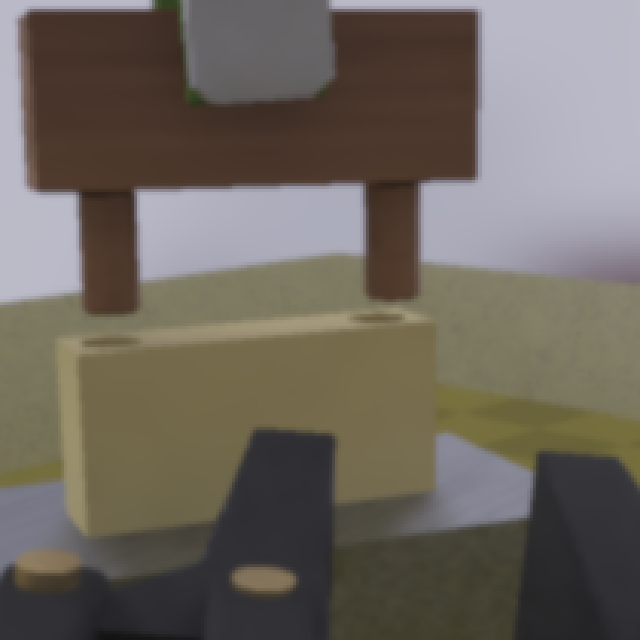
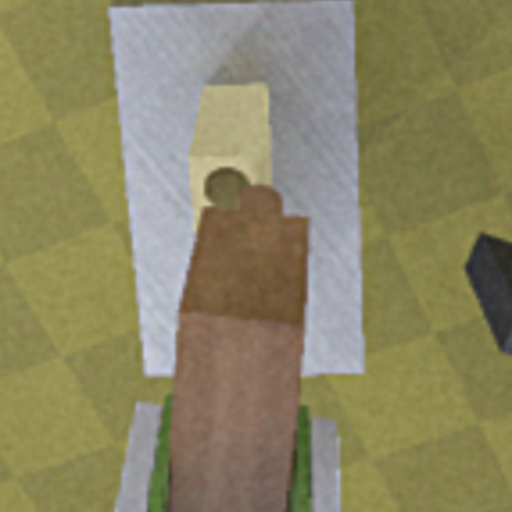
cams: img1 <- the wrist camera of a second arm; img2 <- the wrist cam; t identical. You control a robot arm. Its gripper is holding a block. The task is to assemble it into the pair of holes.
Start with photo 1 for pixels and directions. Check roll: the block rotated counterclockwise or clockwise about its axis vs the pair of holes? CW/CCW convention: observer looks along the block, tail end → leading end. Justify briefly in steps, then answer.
Across its leading end, its midline runs from (84, 313) to (417, 296)
Matched to the pair of holes, that would run from (88, 316) to (410, 294)
So it's rolled about 7° clockwise
=> Clockwise

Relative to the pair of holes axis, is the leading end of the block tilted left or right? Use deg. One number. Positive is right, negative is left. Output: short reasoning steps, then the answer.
Leading end at (255, 305)
20 mm back along its center line: (251, 145)
If it were straight, that would be at (250, 145)
The difference has a component of 0.9 px right
At about 8.06 px/mm, that's 0.9 / 8.06 = 0.1 mm
Its tail end leans asin(0.1 / 20) = 0° that way
=> 0

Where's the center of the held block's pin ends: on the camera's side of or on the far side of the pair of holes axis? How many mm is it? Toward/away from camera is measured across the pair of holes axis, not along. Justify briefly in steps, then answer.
Photo 1: leading end at (255, 305), pair of holes at (248, 329)
Photo 2: leading end at (252, 302), pair of holes at (234, 286)
Let g be the gap along the axis, d the offset away from photo 1's camera, and s the offset to the right in photo 1
s ≈ 1.0 mm
In photo 1 it looks 3.1 mm out along the axis: 0.98 g + 0.18 d = 3.1
In photo 2 it looks 3.2 mm across the axis (right is positive): -0.98 d + 0.2 s = 3.2
Solving: g = 3.7 mm, d = -3.1 mm
=> Camera's side, 3.1 mm

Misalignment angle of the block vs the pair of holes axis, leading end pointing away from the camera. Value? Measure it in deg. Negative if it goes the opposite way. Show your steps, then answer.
If it were straight, the block would be seen about 81° from end-on
It's seen about 83° from end-on
Its tail end leans 83 - 81 = 2° away from the camera, so its leading end points towards the camera
=> -2
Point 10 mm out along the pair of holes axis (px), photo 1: (246, 252)
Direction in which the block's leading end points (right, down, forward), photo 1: [0.02, 0.98, 0.20]
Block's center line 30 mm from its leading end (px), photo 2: (232, 471)
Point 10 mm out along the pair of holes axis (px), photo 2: (229, 332)
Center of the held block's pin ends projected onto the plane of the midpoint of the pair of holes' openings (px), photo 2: (253, 286)
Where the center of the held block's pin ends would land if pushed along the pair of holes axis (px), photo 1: (256, 333)
